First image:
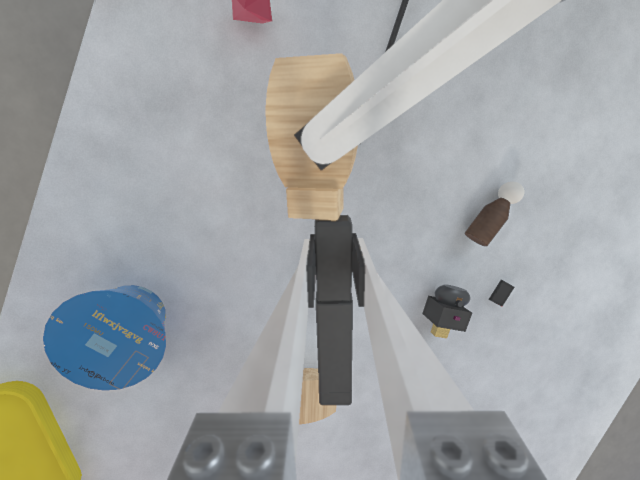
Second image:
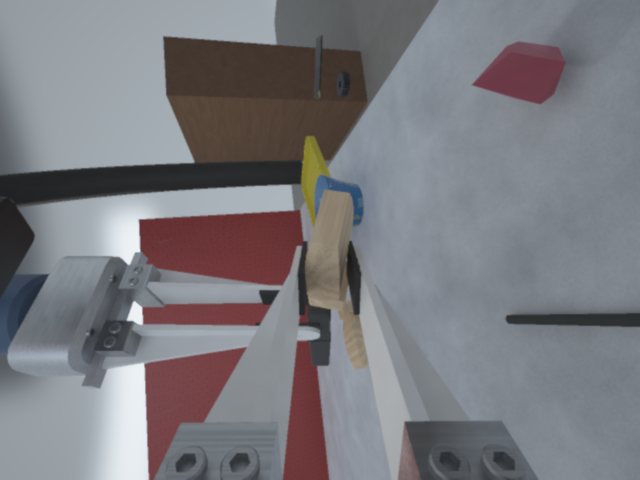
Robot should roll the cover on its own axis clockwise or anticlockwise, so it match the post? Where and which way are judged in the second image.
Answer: anticlockwise

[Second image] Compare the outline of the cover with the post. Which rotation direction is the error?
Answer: Clockwise

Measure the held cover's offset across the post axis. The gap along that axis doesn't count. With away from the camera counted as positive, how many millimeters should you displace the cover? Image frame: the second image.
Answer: -8.5 mm

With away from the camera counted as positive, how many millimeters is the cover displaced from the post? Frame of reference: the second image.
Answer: 8.5 mm

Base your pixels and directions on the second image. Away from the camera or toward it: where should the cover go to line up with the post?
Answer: Toward it

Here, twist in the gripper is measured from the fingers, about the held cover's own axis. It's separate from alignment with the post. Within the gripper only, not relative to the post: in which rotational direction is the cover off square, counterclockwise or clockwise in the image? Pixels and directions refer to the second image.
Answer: Clockwise

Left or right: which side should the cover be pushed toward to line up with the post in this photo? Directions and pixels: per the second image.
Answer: left

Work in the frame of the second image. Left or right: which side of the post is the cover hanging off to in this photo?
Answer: right
